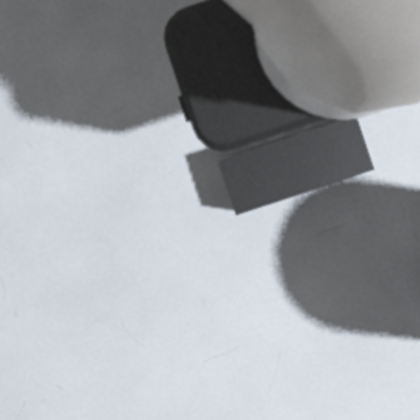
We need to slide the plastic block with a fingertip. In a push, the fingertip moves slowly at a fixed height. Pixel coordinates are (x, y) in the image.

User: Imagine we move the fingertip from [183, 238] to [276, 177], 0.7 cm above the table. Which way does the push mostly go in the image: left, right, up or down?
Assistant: right

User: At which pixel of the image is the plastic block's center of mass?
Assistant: [294, 165]

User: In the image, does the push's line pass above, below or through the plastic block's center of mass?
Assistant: Through it

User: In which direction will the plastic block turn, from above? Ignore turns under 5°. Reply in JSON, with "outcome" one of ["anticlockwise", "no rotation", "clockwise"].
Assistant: {"outcome": "no rotation"}
